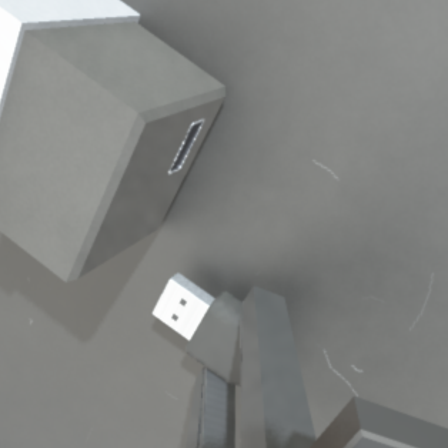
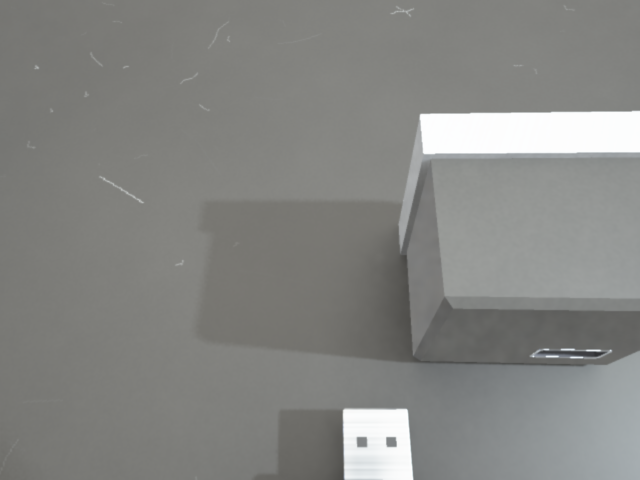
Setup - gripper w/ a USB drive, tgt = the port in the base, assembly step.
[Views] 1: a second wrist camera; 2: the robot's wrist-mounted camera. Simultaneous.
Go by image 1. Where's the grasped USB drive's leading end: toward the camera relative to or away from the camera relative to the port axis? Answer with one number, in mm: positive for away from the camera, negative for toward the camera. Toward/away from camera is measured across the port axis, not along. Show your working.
Image 1: tip at (164, 292), port at (185, 147)
Image 2: tip at (374, 409), port at (569, 353)
Let g be the gap along the axis, d the offset away from image 1's camera, and s the offset downward in image 1
s ≈ 29.7 mm
In image 1 it looks 15.9 mm out along the axis: 0.95 g + 0.29 d - 0.03 s = 15.9
In image 2 it looks -34.6 mm across the axis (right is positive): -0.86 d - 0.52 s = -34.6
Solving: g = 10.9 mm, d = 22.3 mm
Final answer: 22.3

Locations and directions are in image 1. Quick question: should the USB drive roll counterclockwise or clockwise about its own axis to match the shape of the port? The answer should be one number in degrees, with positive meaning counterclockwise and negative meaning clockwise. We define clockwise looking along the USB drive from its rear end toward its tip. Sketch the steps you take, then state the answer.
Across its tip, its midline runs from (156, 309) to (173, 275)
Matched to the port, that would run from (156, 309) to (173, 275)
So it's rolled about 0°
Final answer: 0

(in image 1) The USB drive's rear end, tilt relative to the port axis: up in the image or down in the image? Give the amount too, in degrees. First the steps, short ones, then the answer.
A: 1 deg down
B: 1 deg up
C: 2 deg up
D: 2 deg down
Tip at (164, 292)
20 mm back along its center line: (230, 339)
If it were straight, that would be at (228, 341)
The difference has a component of 2.6 px up in the image
At about 4.07 px/mm, that's 2.6 / 4.07 = 0.6 mm
Its rear end leans asin(0.6 / 20) = 2° that way, so its tip points down in the image
Final answer: C

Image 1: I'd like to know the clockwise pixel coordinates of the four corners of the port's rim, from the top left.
(192, 124), (203, 120), (179, 167), (169, 173)

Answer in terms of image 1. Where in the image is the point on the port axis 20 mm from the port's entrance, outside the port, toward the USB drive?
(260, 202)

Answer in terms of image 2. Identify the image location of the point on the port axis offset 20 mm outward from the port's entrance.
(595, 471)

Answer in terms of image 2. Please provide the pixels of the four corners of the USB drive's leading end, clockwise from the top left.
(342, 408), (407, 408), (404, 411), (342, 411)

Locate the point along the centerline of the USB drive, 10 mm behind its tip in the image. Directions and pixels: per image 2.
(377, 468)

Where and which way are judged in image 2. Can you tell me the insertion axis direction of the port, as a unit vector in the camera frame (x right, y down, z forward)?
[0.03, -0.89, 0.46]

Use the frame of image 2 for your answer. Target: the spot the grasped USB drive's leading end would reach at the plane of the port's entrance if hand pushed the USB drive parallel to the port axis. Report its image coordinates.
(373, 353)

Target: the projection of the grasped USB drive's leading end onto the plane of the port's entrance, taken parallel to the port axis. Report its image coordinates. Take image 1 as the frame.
(131, 267)
